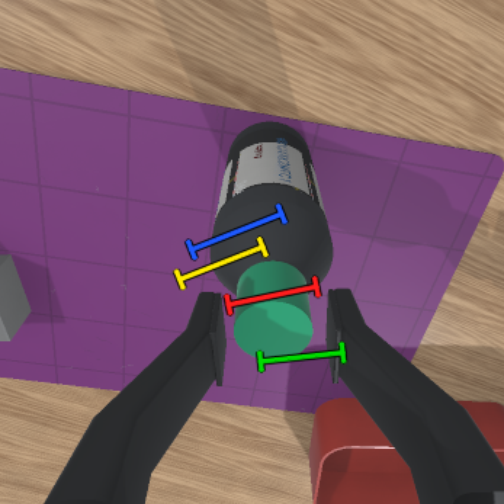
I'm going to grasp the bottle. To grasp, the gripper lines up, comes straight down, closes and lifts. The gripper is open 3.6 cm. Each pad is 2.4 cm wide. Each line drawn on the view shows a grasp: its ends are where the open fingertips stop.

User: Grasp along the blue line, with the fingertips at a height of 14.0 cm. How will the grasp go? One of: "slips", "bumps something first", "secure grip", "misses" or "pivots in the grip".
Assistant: misses
